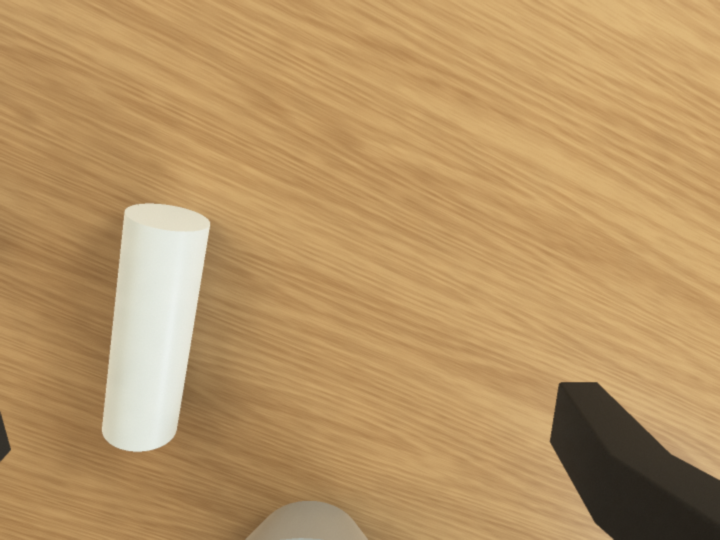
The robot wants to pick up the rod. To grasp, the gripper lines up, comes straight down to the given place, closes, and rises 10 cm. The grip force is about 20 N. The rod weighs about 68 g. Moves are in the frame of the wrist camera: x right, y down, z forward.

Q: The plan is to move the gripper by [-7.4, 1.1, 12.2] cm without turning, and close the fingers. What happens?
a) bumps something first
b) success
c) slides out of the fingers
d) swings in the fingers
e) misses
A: e

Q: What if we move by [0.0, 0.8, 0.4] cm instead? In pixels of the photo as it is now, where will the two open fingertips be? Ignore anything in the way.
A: [22, 461] and [543, 453]

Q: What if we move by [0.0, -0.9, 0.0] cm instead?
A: [3, 359] and [553, 353]
